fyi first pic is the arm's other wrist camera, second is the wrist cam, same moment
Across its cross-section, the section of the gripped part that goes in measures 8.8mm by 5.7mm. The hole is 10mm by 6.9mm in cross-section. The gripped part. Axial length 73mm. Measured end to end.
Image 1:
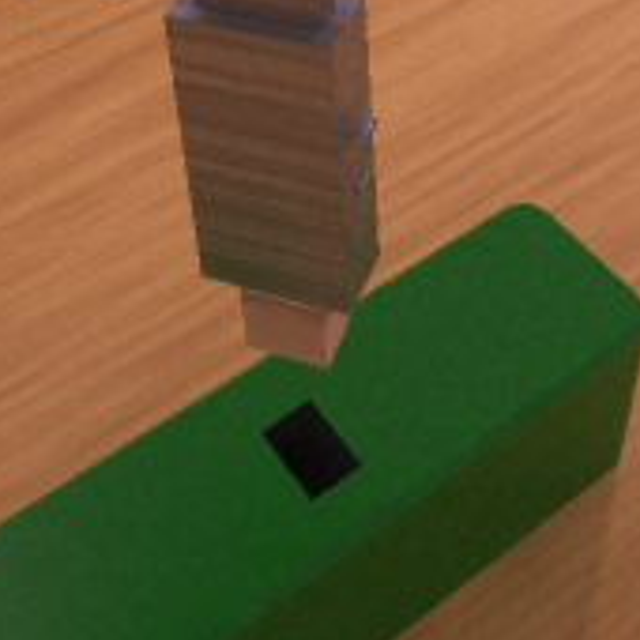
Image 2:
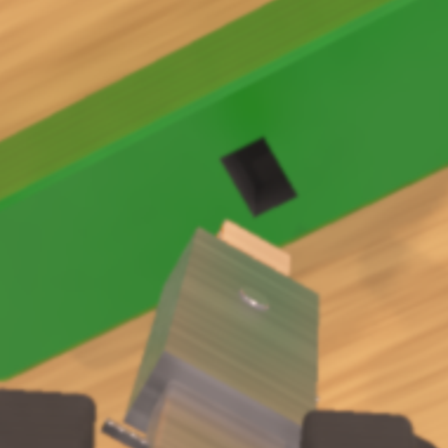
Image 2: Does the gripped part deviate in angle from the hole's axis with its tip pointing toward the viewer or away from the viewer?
Away

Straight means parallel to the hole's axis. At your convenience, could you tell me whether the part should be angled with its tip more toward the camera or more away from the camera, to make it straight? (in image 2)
Toward

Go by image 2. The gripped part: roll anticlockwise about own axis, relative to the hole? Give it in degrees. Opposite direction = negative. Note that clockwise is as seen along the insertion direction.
33

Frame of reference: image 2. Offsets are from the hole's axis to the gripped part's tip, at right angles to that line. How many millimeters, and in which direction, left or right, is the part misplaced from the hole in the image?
1 mm, left

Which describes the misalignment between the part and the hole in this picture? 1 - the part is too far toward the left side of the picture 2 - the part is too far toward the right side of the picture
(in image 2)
1

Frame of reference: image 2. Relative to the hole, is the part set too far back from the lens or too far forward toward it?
Too far back from the lens, 1 mm.

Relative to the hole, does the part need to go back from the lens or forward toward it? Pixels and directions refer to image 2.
Forward toward the lens, 1 mm.

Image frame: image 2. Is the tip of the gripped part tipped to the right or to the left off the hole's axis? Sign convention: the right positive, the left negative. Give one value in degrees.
3

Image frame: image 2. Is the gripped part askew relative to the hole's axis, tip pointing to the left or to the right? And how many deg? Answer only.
Right, 3°
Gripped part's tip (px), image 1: [298, 337]
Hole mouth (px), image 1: [311, 448]
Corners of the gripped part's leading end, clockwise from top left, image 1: [271, 307], [346, 327], [326, 369], [250, 347]
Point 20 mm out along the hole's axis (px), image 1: [310, 339]
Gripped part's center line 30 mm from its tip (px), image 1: [275, 111]
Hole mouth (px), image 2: [258, 177]
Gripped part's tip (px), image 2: [247, 256]
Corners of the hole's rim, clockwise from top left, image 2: [218, 158], [263, 135], [298, 196], [254, 218]
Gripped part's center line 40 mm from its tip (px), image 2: [220, 416]
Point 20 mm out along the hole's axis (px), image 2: [257, 244]
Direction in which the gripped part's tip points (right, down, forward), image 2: [0.08, -0.16, 0.98]
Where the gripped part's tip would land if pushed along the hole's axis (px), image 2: [249, 182]
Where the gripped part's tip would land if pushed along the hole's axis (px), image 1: [300, 456]

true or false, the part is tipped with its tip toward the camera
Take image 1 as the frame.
true

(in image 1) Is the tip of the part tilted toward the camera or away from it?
toward
